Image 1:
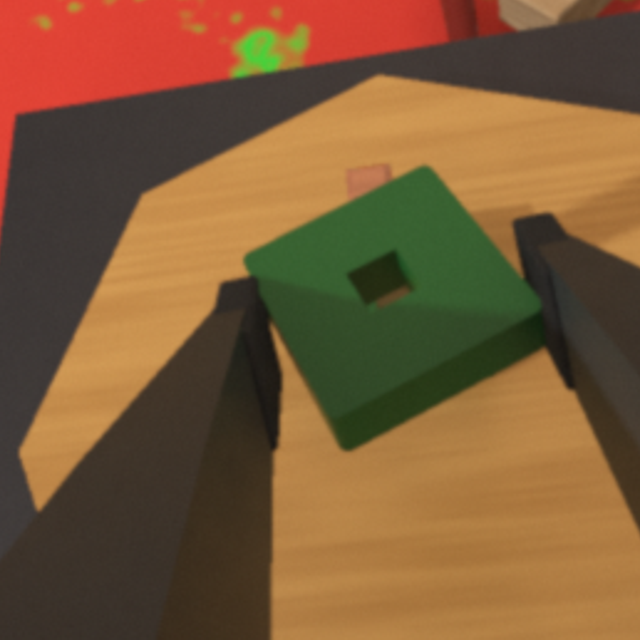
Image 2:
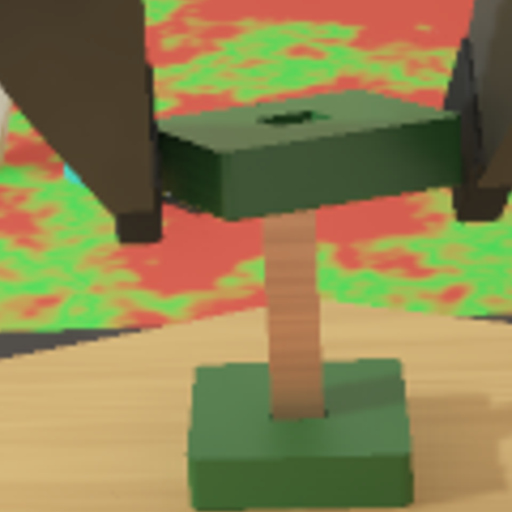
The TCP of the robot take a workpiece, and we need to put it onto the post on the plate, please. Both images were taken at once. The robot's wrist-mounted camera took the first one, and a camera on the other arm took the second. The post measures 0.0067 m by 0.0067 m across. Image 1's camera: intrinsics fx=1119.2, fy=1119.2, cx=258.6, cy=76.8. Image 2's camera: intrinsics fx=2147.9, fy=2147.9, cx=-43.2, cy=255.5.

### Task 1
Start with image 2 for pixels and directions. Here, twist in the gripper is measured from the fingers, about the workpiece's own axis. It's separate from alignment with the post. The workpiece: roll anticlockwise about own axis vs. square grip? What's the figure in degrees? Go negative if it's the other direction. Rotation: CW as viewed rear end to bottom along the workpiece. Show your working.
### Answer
Across its bottom, its midline runs from (181, 203) to (412, 166)
Square in the fingers, that would run from (174, 196) to (423, 172)
So it's rolled about 18° anticlockwise
So: +18

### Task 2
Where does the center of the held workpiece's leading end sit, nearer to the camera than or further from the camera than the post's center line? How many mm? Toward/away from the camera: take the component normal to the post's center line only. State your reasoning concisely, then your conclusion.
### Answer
Image 2: bottom at (298, 184), post at (286, 161)
Image 1: bottom at (394, 317), post at (368, 181)
Let g be the gap along the axis, d the offset away from image 2's camera, and s the offset to the right in image 2
s ≈ 1.3 mm
In image 2 it looks -2.8 mm out along the axis: 0.94 g + 0.34 d = -2.8
In image 1 it looks -17.4 mm out along the axis: 0.56 g + 0.83 d - 0.08 s = -17.4
Solving: g = 6.0 mm, d = -24.9 mm
So: Nearer, 24.9 mm

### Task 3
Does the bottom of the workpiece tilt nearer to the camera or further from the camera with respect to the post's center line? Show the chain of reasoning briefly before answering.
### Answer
Bottom at (298, 184)
10 mm back along its center line: (291, 98)
If it were straight, that would be at (294, 101)
The difference has a component of 4.7 px further from the camera
At about 2.82 px/mm, that's 4.7 / 2.82 = 1.7 mm
Its rear end leans asin(1.7 / 10) = 10° that way, so its bottom points nearer to the camera
So: Nearer

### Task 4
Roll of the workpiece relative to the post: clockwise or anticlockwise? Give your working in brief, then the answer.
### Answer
Across its bottom, its midline runs from (181, 203) to (412, 166)
Matched to the post, that would run from (175, 194) to (425, 174)
So it's rolled about 23° anticlockwise
So: Anticlockwise

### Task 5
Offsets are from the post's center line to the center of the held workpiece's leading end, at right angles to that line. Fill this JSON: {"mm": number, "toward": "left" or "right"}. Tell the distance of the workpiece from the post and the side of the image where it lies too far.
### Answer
{"mm": 1.3, "toward": "right"}

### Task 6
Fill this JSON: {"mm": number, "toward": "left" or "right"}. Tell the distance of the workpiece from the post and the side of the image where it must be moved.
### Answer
{"mm": 1.3, "toward": "left"}

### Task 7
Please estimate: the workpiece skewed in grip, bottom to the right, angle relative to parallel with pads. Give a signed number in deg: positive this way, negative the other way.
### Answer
+2
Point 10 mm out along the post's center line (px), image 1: (358, 142)
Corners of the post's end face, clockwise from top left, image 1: (351, 170), (382, 165), (386, 192), (354, 197)
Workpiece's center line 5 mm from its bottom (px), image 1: (387, 293)
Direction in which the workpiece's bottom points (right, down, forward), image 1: [0.25, 0.73, 0.64]
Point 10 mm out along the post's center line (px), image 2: (282, 85)
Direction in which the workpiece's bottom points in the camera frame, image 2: [0.11, 0.97, 0.21]
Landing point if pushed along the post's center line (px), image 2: (301, 235)
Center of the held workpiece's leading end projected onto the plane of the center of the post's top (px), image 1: (399, 338)
